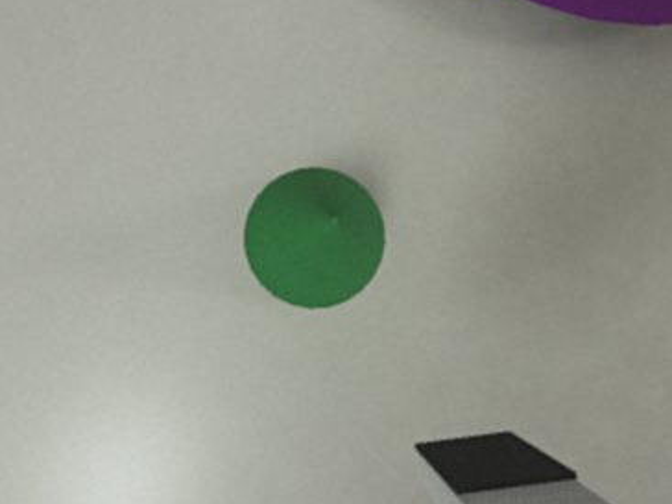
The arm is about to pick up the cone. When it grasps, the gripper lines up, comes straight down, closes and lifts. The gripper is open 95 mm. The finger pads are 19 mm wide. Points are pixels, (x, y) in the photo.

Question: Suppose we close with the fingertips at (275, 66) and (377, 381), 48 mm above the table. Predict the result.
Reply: It's held firmly, and lifts cleanly.
